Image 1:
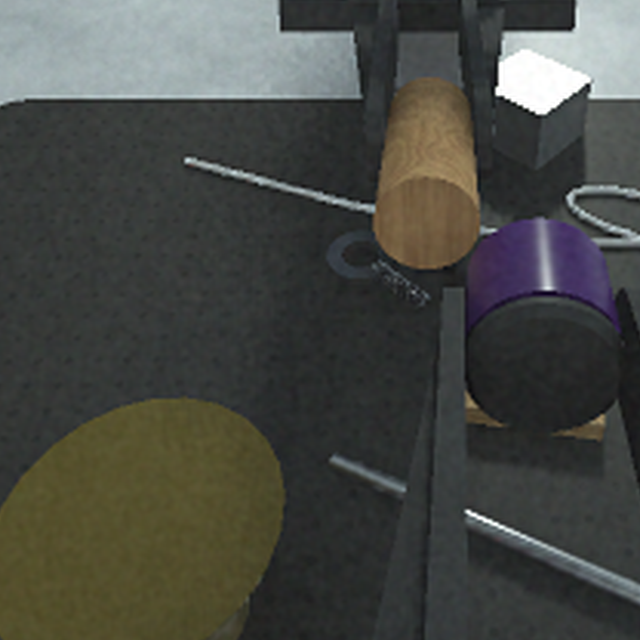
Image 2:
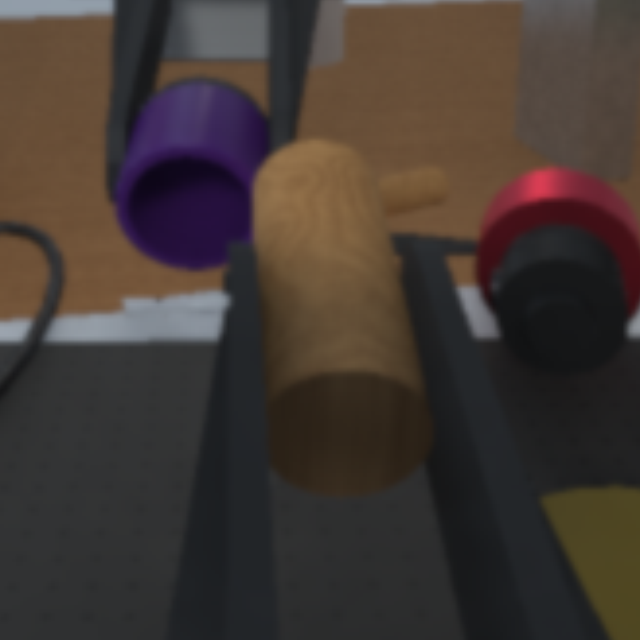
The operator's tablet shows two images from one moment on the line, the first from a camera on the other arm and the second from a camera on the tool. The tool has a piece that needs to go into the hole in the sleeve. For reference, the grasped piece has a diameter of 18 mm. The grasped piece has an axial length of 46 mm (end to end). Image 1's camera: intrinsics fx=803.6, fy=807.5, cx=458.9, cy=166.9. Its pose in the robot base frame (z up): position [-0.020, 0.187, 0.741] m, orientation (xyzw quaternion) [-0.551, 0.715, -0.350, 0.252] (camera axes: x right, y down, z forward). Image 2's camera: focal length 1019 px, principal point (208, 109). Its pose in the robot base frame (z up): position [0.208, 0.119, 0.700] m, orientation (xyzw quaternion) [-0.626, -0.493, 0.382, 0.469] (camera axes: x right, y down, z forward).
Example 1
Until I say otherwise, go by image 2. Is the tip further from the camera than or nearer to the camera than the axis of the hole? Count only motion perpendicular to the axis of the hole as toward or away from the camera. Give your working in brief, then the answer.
Image 2: tip at (315, 194), hole at (189, 210)
Image 1: tip at (426, 224), hole at (536, 278)
Let g be the gap along the axis, d the offset away from image 2's camera, and s the offset to the right in image 2
s ≈ 18.2 mm
In image 2 it looks -5.5 mm out along the axis: 0.56 g + 0.82 d - 0.09 s = -5.5
In image 1 it looks 10.2 mm out along the axis: 0.57 g - 0.82 d + 0.05 s = 10.2
Solving: g = 4.8 mm, d = -8.0 mm
Answer: Nearer
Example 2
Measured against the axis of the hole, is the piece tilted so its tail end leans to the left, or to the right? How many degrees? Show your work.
Tip at (315, 194)
30 mm back along its center line: (332, 332)
If it were straight, that would be at (317, 332)
The difference has a component of 15.1 px to the right
At about 8.59 px/mm, that's 15.1 / 8.59 = 1.8 mm
Its tail end leans asin(1.8 / 30) = 3° that way, so its tip points to the left
Answer: 3° right
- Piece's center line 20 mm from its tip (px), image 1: (428, 170)
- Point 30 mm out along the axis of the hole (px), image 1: (529, 192)
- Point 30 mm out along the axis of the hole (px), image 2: (165, 341)
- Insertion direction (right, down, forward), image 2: [0.09, -0.47, 0.88]
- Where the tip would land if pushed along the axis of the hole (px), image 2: (315, 176)
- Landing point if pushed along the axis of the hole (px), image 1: (424, 239)
